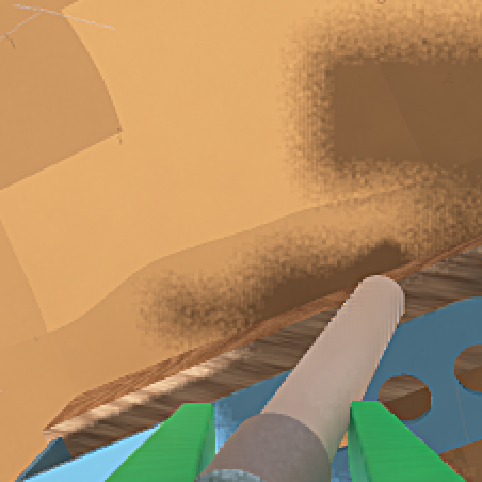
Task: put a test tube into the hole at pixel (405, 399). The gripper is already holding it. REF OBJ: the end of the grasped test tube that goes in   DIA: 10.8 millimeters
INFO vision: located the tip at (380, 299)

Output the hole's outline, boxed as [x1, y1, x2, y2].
[378, 374, 431, 424]

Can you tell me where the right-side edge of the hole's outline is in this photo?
(431, 400)

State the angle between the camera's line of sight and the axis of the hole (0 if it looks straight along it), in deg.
25°

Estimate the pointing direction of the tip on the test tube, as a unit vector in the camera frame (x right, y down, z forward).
[0.32, -0.13, 0.94]

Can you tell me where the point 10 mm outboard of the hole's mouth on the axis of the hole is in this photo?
(406, 421)

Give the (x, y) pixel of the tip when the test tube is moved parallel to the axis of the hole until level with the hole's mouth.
(380, 293)

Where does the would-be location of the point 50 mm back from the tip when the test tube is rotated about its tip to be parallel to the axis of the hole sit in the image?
(375, 407)

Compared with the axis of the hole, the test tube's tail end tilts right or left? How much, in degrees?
left, 9°

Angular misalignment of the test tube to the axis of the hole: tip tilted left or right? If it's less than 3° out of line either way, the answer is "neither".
right

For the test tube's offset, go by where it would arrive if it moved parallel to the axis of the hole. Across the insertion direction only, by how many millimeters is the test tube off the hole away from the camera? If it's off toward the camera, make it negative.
-24 mm

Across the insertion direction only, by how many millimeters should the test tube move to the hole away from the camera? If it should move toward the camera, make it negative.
+24 mm
